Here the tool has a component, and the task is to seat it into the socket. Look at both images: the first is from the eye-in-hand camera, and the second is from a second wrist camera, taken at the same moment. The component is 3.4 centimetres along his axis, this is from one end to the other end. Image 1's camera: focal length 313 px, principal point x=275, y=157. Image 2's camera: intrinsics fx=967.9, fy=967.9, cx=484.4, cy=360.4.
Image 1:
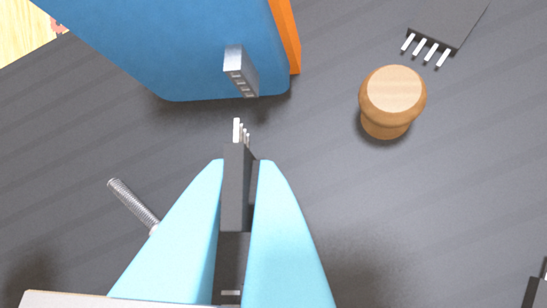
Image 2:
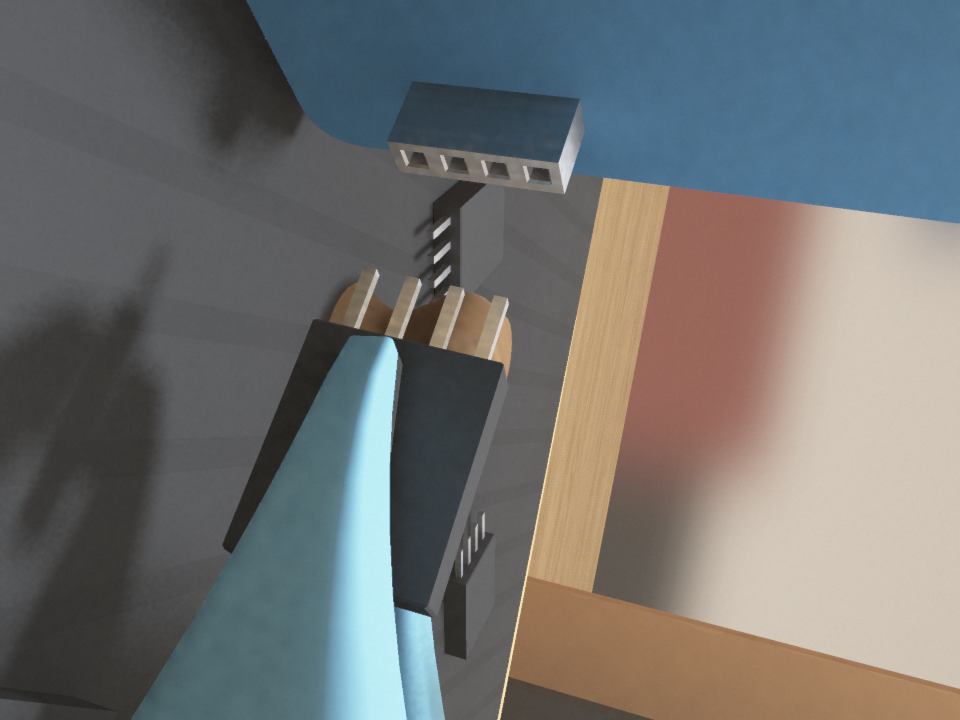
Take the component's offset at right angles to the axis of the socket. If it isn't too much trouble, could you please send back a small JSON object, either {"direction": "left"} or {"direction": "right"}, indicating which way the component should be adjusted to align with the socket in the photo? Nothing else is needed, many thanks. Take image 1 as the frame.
{"direction": "left"}
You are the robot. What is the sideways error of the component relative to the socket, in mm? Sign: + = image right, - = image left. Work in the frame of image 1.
+1.0 mm
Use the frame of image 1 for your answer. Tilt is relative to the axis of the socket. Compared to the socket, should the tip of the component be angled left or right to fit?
Right.
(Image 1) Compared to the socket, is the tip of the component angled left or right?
Left.
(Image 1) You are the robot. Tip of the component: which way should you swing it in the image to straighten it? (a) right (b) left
a
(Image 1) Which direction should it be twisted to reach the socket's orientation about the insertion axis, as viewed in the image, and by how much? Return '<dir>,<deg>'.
counterclockwise,6
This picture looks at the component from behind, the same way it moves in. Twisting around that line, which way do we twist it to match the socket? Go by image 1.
Counterclockwise.
